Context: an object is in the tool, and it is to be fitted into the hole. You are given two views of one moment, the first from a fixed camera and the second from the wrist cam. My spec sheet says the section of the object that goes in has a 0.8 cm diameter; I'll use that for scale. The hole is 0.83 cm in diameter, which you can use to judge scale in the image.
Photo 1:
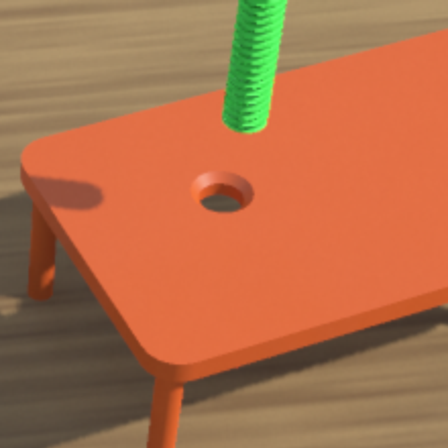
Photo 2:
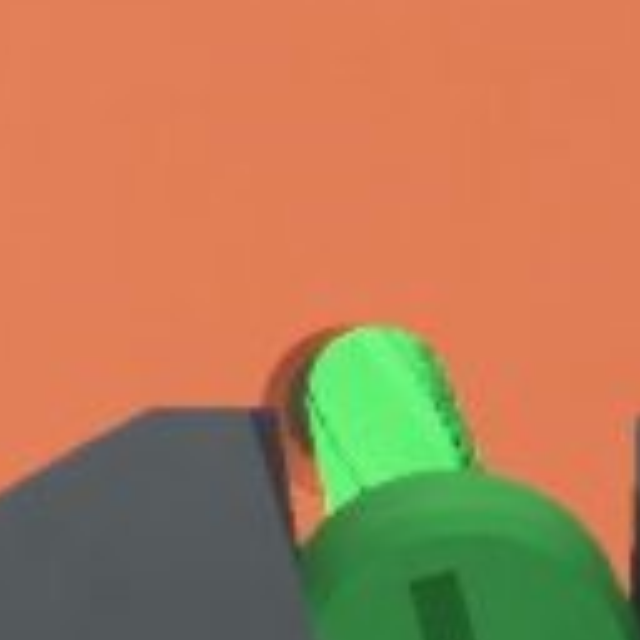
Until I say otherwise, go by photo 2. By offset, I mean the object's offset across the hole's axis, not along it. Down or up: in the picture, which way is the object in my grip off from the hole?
up

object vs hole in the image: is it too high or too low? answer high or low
high

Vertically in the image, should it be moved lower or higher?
Lower
